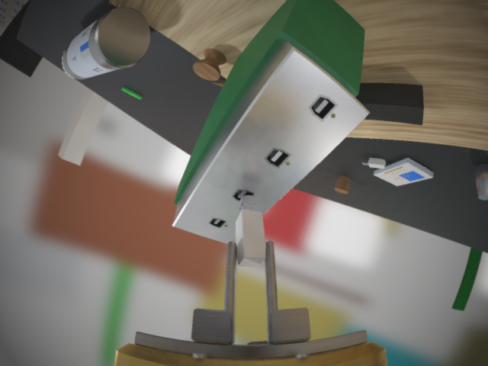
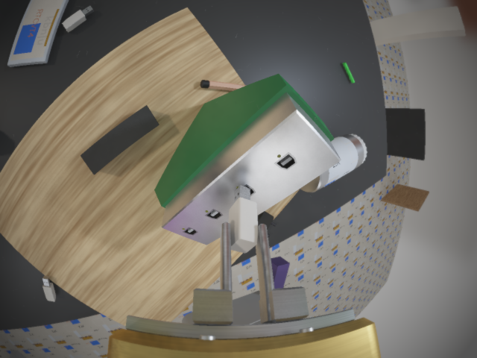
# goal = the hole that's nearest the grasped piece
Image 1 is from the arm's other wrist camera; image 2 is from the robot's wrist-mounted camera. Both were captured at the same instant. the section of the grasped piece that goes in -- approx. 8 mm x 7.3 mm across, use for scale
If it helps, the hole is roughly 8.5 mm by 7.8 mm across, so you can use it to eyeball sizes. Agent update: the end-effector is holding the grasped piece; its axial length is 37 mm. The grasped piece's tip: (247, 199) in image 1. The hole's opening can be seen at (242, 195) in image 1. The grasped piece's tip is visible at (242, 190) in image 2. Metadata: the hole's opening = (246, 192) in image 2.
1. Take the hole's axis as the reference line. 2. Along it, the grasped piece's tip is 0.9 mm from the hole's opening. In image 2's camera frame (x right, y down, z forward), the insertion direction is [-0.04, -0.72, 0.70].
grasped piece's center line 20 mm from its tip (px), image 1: (249, 230)
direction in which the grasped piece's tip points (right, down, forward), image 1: [-0.05, -0.74, 0.67]
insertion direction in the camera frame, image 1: [0.01, -0.71, 0.70]
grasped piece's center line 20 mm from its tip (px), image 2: (242, 217)
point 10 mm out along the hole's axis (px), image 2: (247, 205)
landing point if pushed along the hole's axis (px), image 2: (242, 189)
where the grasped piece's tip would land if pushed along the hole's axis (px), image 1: (247, 198)
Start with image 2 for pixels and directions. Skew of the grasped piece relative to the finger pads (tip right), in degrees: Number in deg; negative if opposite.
3
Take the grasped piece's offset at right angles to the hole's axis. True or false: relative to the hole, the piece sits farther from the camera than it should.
False
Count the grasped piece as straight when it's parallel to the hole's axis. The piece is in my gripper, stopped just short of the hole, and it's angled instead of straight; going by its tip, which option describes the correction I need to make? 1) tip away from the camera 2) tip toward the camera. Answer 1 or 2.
2
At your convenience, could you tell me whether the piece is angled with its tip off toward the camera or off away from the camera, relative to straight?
Away
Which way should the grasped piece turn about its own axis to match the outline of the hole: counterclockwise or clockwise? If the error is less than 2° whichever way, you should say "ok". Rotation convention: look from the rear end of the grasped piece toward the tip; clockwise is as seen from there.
clockwise
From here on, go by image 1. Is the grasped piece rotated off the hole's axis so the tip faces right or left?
left
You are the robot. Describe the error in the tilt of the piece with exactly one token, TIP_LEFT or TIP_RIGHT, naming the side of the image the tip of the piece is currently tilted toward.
TIP_LEFT
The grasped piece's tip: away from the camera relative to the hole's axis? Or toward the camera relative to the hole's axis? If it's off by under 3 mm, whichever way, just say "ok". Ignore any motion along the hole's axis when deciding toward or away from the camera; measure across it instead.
ok
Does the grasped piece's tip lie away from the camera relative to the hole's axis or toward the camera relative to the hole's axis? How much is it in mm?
2 mm away
